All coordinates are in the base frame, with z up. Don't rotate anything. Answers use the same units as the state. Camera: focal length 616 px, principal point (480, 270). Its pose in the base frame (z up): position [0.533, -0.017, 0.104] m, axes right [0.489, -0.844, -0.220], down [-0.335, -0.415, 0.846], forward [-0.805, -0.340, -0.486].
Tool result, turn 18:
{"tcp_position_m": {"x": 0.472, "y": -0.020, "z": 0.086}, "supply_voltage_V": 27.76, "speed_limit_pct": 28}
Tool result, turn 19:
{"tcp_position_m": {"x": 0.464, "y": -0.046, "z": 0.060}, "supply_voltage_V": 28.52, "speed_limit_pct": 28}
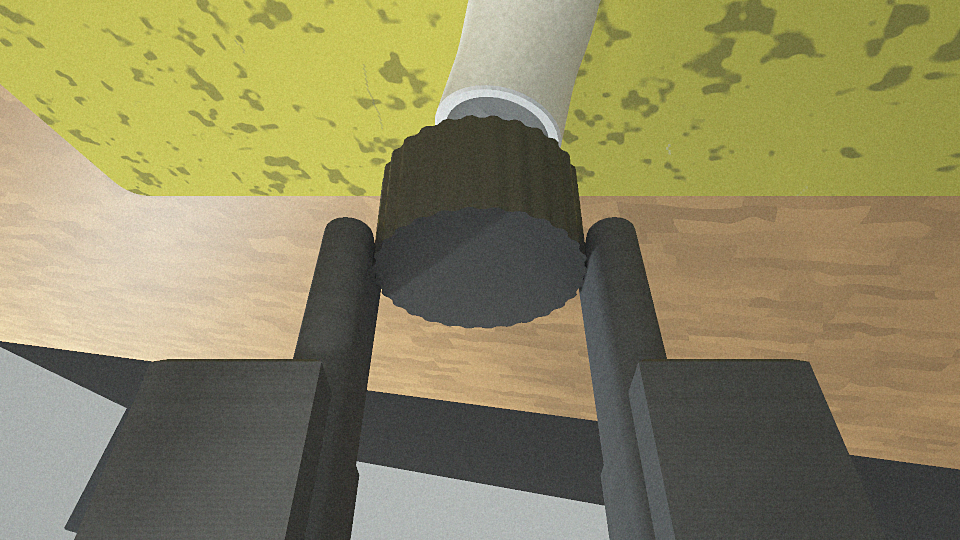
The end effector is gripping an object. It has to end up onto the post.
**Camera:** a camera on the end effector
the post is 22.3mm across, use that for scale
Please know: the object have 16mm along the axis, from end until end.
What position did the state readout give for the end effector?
{"x": 0.464, "y": -0.046, "z": 0.060}

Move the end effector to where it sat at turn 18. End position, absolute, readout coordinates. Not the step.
{"x": 0.472, "y": -0.020, "z": 0.086}

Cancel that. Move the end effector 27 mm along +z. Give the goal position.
{"x": 0.464, "y": -0.046, "z": 0.087}
